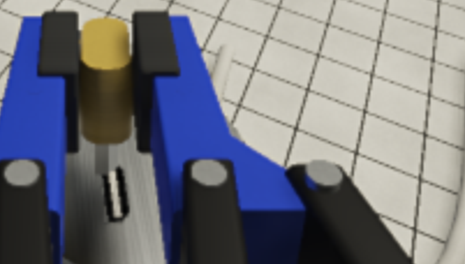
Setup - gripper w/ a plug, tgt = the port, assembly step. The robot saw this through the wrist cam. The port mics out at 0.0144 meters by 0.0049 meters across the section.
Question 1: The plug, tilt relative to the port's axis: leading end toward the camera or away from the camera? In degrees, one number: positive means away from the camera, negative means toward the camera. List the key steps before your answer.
Leading end at (105, 149)
20 mm back along its center line: (105, 69)
If it were straight, that would be at (114, 81)
The difference has a component of 11.3 px away from the camera
At about 3.93 px/mm, that's 11.3 / 3.93 = 2.9 mm
Its tail end leans asin(2.9 / 20) = 8° that way, so its leading end points toward the camera
So: -8
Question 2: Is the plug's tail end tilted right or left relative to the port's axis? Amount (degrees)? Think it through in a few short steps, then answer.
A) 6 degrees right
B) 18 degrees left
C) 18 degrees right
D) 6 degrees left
Leading end at (105, 149)
20 mm back along its center line: (105, 69)
If it were straight, that would be at (114, 81)
The difference has a component of 10.7 px left
At about 5.3 px/mm, that's 10.7 / 5.3 = 2.0 mm
Its tail end leans asin(2.0 / 20) = 6° that way, so its leading end points right
So: D
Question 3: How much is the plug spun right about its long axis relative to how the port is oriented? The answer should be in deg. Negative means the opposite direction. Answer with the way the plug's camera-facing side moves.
-5
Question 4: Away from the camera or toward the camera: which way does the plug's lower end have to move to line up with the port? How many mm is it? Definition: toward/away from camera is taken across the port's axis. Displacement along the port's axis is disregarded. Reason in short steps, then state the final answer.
Leading end at (105, 149), port at (115, 190)
Gap along the axis ≈ 12.6 mm
Pushed straight in, it lands at (100, 186)
Its miss has a component of 0.8 px away from the camera
Scale that way ≈ 4.11 px/mm
Offset = 0.8 / 4.11 = 0.2 mm
So: toward, 0.2 mm
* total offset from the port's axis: 3.2 mm
